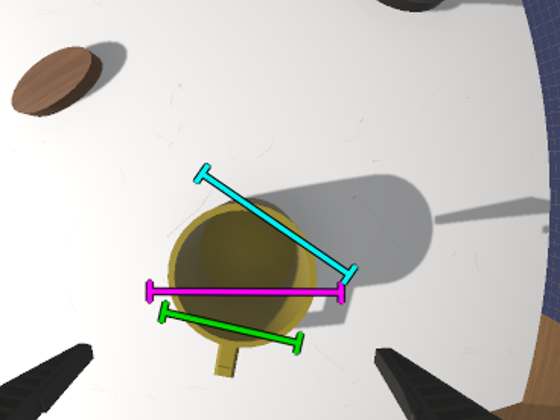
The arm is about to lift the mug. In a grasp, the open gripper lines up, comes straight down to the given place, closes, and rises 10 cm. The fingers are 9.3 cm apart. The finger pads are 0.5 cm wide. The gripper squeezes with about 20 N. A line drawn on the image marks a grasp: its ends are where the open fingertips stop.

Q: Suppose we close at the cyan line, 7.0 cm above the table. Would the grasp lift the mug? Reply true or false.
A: false
